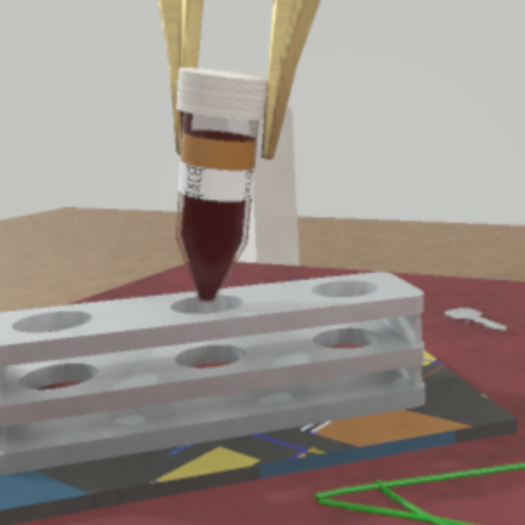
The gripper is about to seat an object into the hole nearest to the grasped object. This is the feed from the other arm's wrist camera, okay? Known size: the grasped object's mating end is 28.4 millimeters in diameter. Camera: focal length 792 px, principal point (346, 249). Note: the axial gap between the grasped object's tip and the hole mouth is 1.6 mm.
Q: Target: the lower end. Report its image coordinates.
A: (206, 300)

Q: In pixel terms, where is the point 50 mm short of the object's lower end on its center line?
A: (216, 178)

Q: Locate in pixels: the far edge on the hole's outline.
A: (206, 295)

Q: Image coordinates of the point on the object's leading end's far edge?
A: (206, 297)

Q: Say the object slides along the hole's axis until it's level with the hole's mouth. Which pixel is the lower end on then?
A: (207, 304)

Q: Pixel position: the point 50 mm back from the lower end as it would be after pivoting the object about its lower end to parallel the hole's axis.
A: (198, 176)

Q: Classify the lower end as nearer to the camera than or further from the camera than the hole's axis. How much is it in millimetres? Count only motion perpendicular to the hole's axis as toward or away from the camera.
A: Hard to tell from this view: somewhere between 2 mm nearer and 10 mm further. A closer look or another angle would help.

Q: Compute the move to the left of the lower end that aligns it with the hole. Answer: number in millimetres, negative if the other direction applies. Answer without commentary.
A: 0

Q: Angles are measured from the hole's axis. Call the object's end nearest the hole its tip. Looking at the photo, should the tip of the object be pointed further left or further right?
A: It should be pointed further right.

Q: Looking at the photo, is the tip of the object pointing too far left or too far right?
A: It's pointing too far left.

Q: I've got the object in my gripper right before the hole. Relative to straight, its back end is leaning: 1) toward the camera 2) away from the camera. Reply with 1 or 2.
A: 1

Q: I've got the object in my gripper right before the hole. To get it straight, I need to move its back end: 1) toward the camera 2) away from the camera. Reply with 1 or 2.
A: 2
